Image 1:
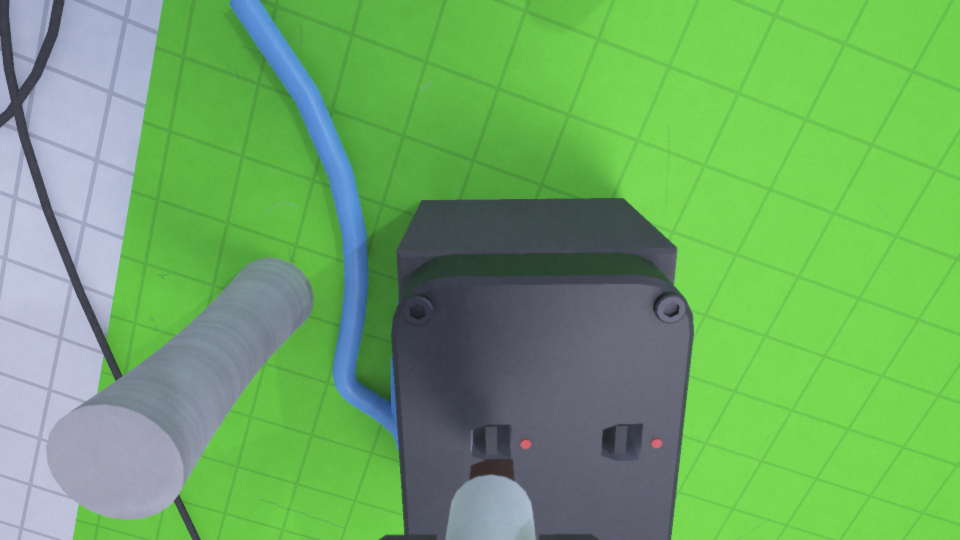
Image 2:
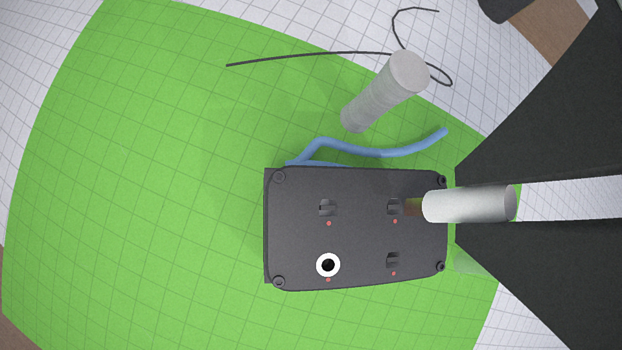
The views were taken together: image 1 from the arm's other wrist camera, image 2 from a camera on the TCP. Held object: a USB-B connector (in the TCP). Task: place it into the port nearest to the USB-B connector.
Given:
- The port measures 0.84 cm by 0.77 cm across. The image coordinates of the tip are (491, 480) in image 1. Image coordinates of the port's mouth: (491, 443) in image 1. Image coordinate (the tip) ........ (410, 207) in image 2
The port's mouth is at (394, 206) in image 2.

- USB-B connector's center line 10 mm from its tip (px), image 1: (491, 508)
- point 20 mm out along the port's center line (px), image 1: (492, 516)
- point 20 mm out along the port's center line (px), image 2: (417, 207)
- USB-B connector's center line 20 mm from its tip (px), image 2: (447, 205)
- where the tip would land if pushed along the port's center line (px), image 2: (396, 206)
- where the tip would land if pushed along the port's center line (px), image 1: (491, 438)
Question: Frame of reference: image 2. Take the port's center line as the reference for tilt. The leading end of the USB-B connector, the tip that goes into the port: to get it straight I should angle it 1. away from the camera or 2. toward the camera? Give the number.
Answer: 1
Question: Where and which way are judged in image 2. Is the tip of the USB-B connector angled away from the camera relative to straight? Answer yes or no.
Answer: no
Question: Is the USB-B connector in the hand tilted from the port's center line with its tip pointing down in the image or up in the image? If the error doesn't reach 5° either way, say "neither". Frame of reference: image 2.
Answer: neither
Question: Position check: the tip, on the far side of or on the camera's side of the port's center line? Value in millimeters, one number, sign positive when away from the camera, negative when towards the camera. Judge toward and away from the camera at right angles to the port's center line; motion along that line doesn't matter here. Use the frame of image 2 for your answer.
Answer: 1
